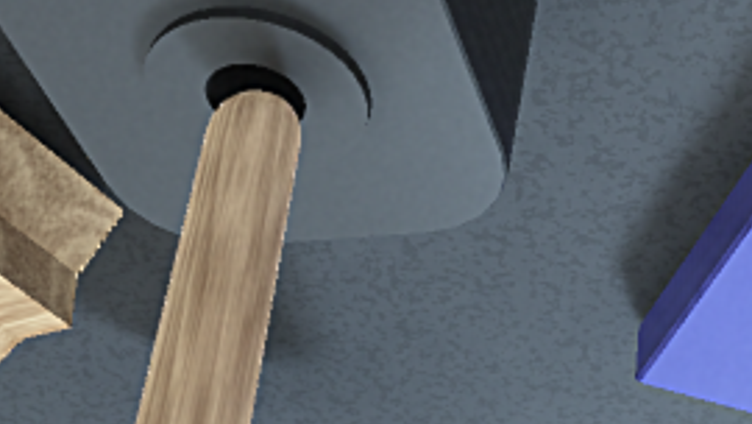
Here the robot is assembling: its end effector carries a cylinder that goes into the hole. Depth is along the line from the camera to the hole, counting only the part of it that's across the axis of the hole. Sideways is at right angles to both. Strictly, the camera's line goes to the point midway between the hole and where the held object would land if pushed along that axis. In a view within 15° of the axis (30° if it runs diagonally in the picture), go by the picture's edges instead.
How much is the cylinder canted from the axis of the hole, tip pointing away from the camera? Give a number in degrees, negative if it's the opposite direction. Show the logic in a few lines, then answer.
If it were straight, the cylinder would be seen about 51° from end-on
It's seen about 55° from end-on
Its rear end leans 55 - 51 = 4° further from the camera, so its tip points nearer to the camera
=> -4
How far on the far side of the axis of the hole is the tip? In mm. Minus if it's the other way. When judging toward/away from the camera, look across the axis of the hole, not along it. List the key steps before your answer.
Tip at [261, 100], hole at [255, 99]
Gap along the axis ≈ 0.3 mm
Pushed straight in, it lands at [262, 97]
Its miss has a component of 3.3 px nearer to the camera
Scale that way ≈ 6.93 px/mm
Offset = 3.3 / 6.93 = 0.5 mm
=> -0.5
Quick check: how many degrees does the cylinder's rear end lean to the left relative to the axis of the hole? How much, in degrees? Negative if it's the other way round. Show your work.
Tip at [261, 100]
30 mm back along its center line: [194, 422]
If it were straight, that would be at [148, 400]
The difference has a component of 50.9 px to the right
At about 13.36 px/mm, that's 50.9 / 13.36 = 3.8 mm
Its rear end leans asin(3.8 / 30) = 7° that way, so its tip points to the left
=> -7
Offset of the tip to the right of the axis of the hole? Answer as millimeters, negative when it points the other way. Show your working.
Tip at [261, 100], hole at [255, 99]
Gap along the axis ≈ 0.3 mm
Pushed straight in, it lands at [262, 97]
Its miss has a component of 5.9 px to the right
Scale that way ≈ 10.89 px/mm
Offset = 5.9 / 10.89 = 0.5 mm
=> 0.5
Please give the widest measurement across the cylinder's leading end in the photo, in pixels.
42 px
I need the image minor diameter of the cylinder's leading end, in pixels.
24 px
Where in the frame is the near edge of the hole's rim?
[267, 67]
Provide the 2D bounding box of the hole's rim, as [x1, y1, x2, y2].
[205, 63, 305, 132]
